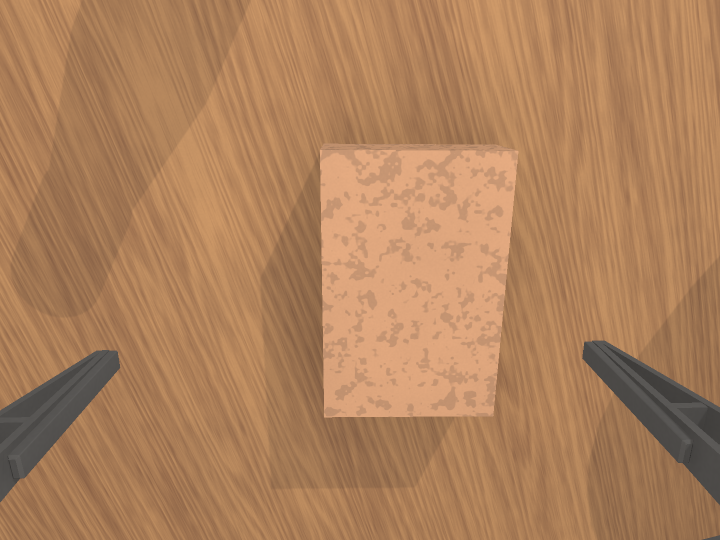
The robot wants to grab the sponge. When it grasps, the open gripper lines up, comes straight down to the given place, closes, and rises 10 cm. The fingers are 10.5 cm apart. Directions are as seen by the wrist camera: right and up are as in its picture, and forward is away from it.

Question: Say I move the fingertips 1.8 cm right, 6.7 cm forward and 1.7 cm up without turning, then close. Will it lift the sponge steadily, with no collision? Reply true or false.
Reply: true
